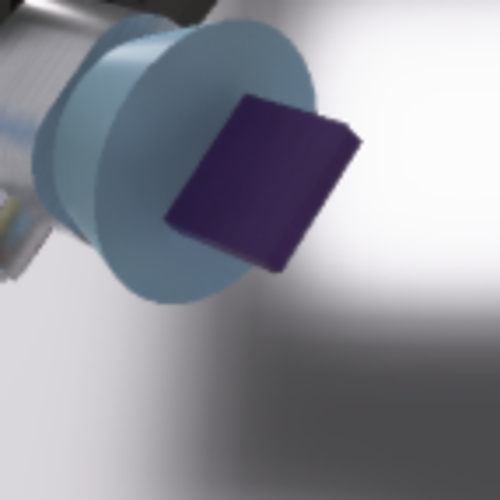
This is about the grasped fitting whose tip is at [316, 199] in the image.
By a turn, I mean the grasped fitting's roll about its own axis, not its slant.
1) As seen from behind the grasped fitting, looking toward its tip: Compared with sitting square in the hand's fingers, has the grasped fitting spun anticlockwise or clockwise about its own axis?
Anticlockwise
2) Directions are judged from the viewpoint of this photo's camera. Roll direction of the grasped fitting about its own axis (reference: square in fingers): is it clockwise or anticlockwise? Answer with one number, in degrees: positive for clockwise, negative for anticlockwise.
10.6
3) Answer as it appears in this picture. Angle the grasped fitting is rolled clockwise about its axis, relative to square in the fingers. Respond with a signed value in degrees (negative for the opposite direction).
10.6
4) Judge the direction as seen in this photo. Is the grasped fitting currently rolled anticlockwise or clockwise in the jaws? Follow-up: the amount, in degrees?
10.6 degrees clockwise
